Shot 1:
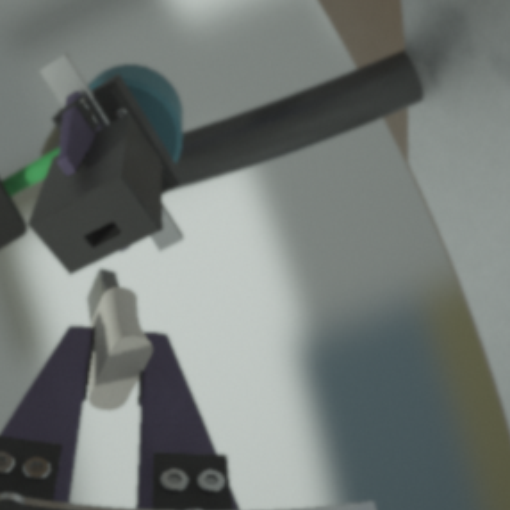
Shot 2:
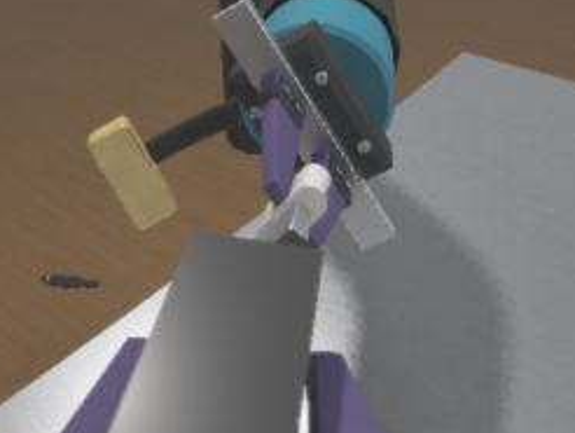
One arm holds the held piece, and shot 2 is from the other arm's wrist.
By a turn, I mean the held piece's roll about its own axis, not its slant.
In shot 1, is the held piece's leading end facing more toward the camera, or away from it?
Away
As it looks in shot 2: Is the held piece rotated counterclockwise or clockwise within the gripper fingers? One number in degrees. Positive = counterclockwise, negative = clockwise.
17
